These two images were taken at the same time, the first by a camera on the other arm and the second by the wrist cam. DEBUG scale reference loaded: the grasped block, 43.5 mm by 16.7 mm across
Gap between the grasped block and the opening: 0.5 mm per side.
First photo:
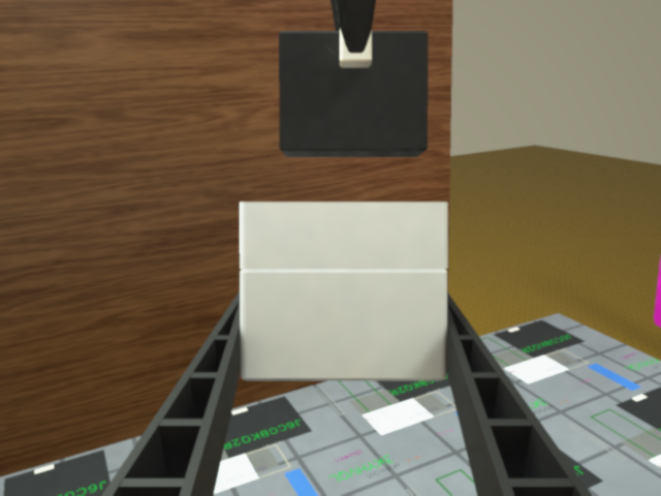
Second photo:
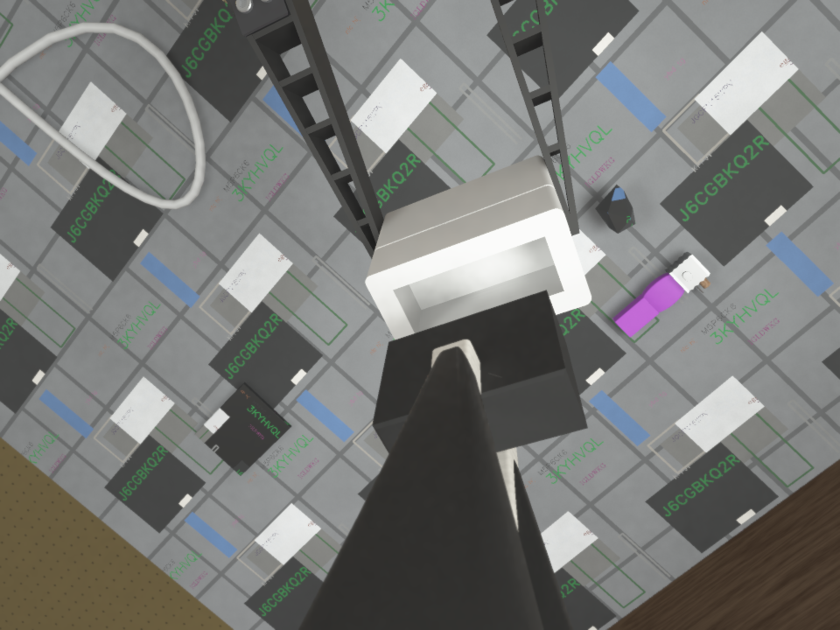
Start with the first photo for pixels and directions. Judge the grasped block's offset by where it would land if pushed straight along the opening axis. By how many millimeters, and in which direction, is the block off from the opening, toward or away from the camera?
6.2 mm away from the camera
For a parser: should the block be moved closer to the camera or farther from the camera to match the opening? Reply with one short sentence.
It should be moved closer to the camera.
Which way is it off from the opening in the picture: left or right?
Right
